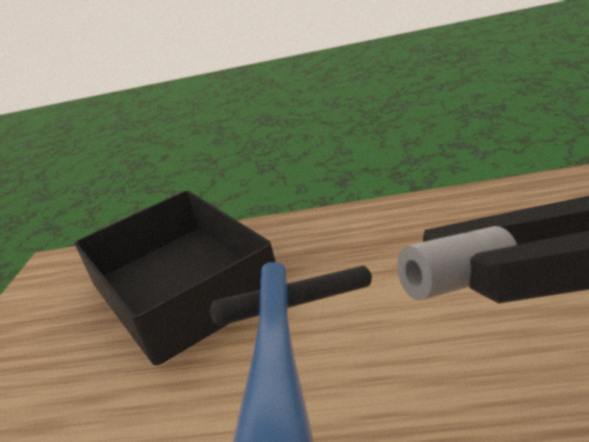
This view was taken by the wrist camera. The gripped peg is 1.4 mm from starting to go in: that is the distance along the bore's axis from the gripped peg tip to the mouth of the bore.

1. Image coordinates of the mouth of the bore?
(413, 273)
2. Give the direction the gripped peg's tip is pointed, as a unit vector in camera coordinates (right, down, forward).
[0.86, -0.15, 0.49]
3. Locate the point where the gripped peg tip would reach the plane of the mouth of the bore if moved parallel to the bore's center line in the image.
(373, 274)
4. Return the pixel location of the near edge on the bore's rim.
(421, 271)
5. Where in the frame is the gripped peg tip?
(367, 275)
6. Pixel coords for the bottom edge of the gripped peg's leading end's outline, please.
(369, 282)
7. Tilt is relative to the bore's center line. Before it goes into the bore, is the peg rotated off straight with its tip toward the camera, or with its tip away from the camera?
It's rotated with its tip away from the camera.
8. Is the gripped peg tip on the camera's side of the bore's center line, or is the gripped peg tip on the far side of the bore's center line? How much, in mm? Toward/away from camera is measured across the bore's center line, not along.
Far side, 14.7 mm
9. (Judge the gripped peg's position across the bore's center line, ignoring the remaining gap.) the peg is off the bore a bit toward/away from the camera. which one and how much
away, 14.7 mm
